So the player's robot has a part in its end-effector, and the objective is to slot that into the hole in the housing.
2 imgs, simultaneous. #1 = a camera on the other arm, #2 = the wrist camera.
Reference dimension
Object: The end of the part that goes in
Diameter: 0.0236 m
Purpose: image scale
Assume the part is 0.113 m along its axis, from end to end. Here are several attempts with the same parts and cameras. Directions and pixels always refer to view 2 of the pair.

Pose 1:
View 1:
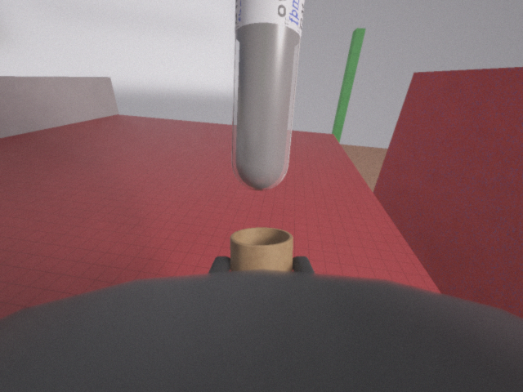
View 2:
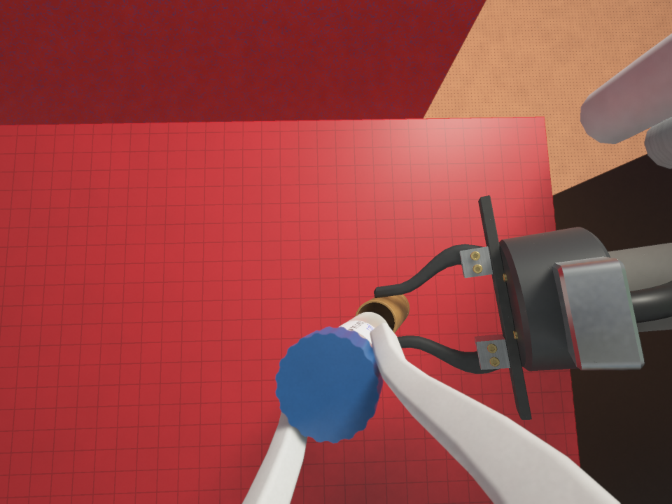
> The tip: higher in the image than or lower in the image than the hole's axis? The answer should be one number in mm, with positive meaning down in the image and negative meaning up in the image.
+1
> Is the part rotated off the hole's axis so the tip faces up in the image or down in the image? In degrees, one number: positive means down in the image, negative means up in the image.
+5
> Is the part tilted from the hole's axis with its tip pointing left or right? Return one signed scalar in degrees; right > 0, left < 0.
-7
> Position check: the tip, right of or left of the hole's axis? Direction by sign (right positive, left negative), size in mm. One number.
+2
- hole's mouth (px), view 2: (375, 321)
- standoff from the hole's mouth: 21 mm

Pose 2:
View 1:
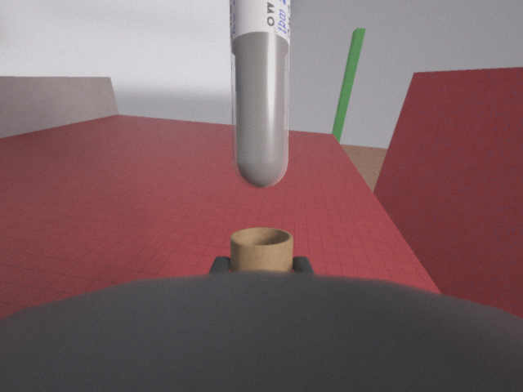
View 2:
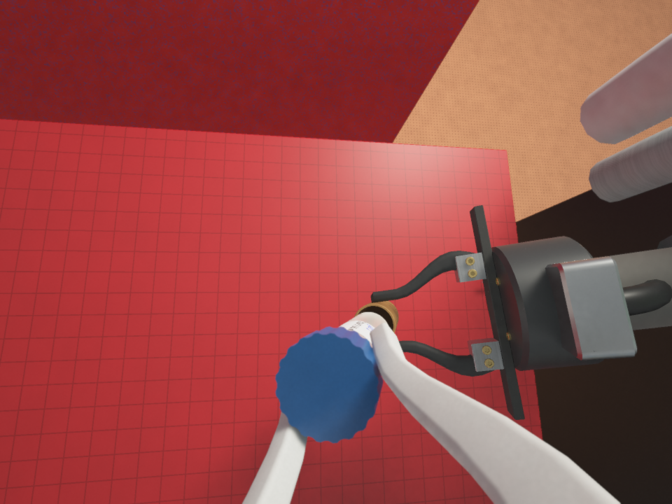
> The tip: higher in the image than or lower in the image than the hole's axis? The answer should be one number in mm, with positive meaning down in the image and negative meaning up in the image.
0
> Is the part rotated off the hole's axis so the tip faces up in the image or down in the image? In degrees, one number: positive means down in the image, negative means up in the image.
0
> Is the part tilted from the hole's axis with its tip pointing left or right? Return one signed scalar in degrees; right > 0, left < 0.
0
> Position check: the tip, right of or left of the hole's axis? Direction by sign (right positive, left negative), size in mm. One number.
+1
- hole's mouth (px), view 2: (373, 325)
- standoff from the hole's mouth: 21 mm

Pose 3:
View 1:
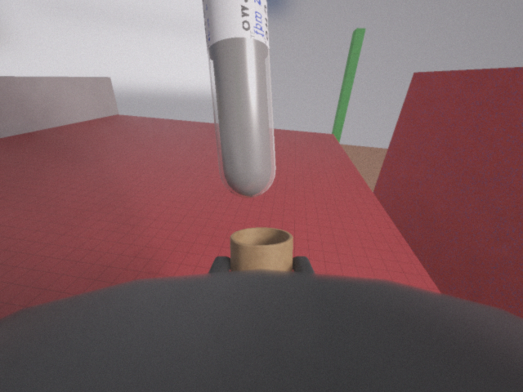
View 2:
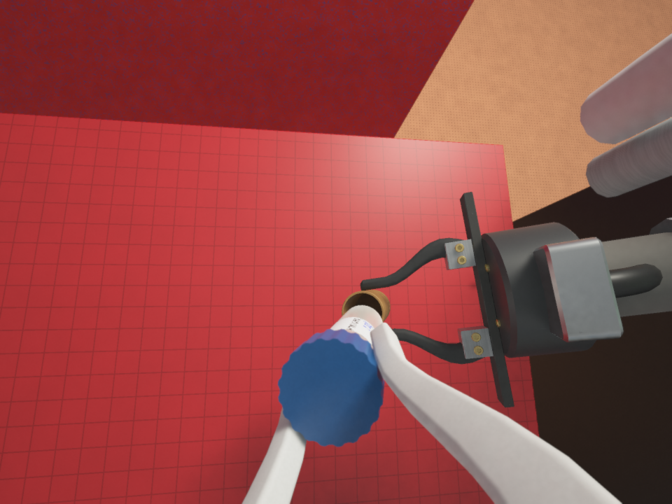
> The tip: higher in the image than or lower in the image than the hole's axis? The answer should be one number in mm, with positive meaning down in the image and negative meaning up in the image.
+5
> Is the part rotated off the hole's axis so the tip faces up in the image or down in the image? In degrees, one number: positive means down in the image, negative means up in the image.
-3
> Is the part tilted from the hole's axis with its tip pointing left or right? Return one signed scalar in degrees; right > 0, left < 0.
-3
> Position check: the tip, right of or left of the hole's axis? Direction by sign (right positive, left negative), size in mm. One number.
+3
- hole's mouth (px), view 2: (362, 312)
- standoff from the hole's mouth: 18 mm

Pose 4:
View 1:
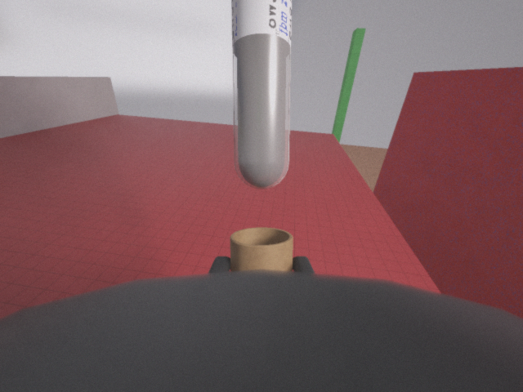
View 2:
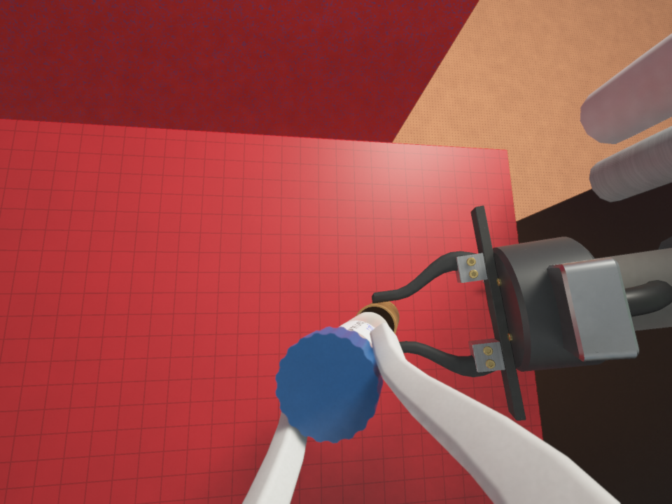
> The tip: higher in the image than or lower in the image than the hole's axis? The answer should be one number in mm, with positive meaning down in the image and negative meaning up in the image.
0
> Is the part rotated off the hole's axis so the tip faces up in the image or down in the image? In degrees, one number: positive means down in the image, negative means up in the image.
0
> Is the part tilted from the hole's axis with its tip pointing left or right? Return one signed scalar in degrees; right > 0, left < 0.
0
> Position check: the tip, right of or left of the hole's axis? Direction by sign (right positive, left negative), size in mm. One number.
0
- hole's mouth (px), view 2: (374, 326)
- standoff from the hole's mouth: 21 mm

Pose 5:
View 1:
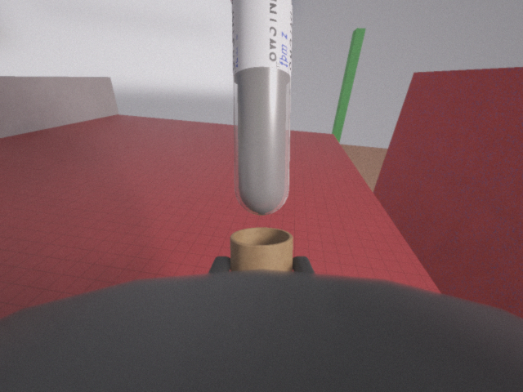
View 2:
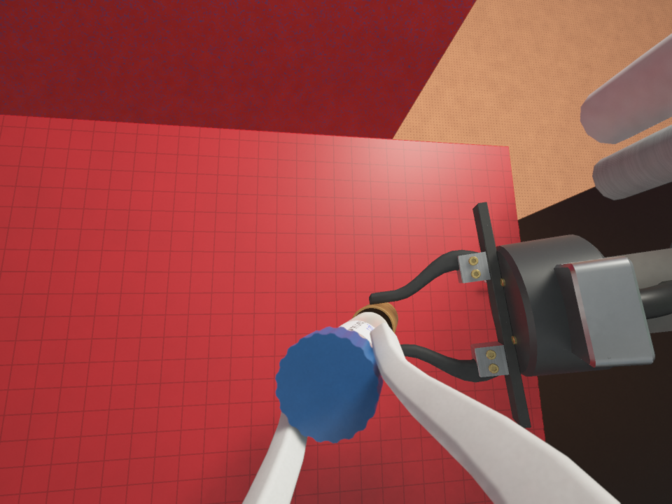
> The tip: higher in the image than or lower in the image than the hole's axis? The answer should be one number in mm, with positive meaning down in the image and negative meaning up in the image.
0
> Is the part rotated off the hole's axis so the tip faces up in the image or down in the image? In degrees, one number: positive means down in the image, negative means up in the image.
0
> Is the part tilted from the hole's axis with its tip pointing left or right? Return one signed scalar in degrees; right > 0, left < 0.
0
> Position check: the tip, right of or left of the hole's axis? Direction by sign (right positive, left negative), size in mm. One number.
+1
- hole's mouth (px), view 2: (372, 328)
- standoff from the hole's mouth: 10 mm

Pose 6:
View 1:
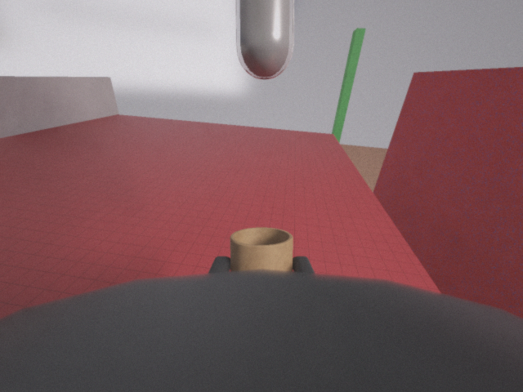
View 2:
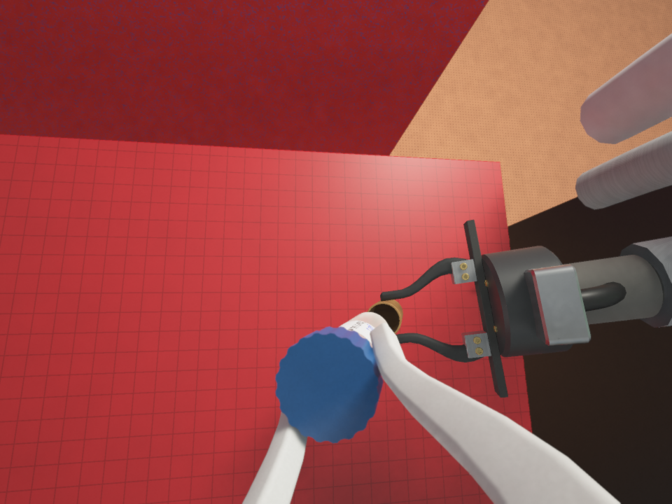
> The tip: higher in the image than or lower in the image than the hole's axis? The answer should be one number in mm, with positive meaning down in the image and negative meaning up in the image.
-1
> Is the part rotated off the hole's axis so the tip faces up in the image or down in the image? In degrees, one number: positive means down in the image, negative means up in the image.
0
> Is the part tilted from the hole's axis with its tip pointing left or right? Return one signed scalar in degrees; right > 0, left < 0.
0
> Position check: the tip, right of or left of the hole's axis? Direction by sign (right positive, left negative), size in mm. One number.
-2
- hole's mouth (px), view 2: (383, 320)
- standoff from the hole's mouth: 68 mm
